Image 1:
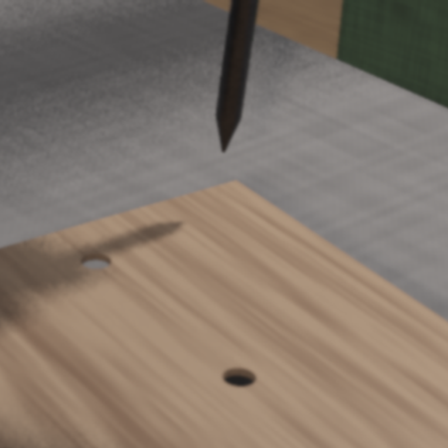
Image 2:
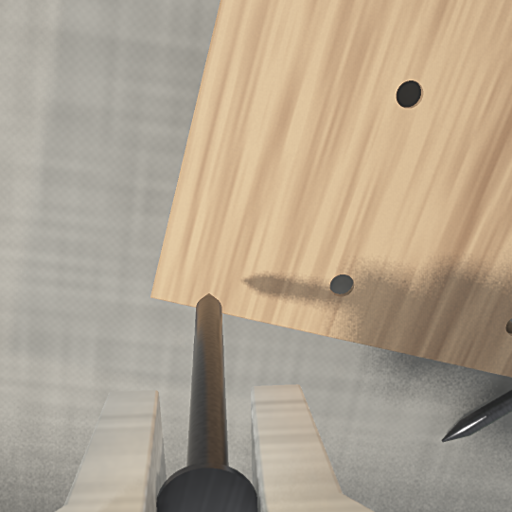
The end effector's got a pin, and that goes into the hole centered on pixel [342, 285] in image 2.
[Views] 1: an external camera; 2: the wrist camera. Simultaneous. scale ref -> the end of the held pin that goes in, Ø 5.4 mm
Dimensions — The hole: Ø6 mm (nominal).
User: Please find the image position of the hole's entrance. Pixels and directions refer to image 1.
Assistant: (96, 261)

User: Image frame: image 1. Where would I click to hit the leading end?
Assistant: (223, 151)

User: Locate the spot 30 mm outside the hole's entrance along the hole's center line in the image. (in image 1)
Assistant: (99, 120)

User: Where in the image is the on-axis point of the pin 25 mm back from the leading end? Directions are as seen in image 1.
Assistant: (239, 37)

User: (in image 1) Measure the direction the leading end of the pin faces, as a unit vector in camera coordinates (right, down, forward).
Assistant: [-0.07, 0.81, 0.59]

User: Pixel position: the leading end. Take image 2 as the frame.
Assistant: (209, 295)

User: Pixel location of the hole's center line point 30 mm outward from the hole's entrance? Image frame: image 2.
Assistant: (370, 346)

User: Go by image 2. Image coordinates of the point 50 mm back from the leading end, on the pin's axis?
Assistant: (208, 413)

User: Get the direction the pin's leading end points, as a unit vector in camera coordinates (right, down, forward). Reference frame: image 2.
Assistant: [-0.03, -0.30, 0.95]

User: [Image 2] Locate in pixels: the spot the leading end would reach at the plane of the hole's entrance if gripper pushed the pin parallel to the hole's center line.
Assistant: (209, 270)

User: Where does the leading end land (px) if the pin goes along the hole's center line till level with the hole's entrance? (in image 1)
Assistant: (219, 213)

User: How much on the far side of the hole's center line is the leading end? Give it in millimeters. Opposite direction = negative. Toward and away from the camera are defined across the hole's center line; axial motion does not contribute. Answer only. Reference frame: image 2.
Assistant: -12

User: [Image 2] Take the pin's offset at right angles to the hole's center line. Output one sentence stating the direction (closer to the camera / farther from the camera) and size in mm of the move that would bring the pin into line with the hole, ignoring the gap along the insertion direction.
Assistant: Move it 12 mm farther from the camera.

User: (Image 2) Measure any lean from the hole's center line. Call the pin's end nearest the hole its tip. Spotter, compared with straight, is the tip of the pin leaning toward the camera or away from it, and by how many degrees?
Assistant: Away from the camera, 5°

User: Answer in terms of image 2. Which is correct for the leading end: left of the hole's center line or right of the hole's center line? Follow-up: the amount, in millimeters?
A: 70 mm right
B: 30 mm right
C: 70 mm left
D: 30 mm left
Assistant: D

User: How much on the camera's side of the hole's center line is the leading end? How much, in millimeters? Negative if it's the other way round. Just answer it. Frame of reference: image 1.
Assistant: -22

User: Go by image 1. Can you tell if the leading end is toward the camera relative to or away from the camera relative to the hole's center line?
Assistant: Away
